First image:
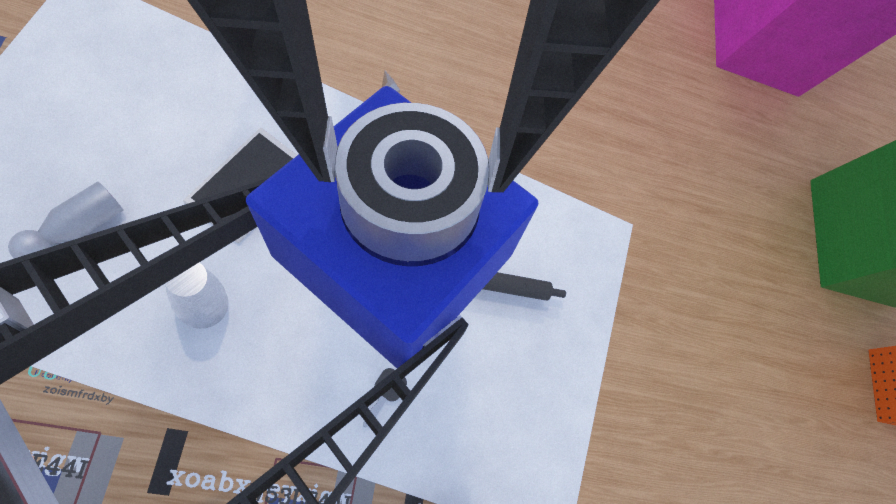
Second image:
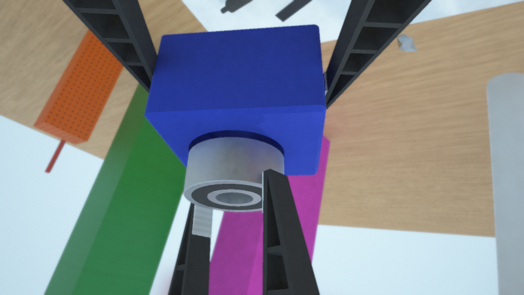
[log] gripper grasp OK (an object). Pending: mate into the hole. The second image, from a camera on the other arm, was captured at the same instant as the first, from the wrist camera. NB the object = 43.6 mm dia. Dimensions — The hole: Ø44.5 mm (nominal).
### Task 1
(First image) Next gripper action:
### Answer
It's lined up and straight, so push it straight in.
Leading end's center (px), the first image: [410, 197]
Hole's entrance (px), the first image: [410, 202]
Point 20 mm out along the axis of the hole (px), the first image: [413, 167]
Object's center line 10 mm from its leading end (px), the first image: [411, 180]
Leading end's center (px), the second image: [236, 159]
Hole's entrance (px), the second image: [236, 153]
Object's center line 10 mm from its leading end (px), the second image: [235, 180]
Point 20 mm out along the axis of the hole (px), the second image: [234, 194]
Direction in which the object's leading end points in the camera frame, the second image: [0.02, -0.89, 0.45]
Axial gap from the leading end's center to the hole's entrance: 3.1 mm
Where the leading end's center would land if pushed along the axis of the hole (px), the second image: [237, 153]
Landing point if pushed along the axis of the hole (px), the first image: [410, 202]
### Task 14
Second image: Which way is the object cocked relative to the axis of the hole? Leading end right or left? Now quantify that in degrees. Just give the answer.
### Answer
0°
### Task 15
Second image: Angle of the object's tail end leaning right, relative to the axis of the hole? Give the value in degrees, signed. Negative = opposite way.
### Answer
0
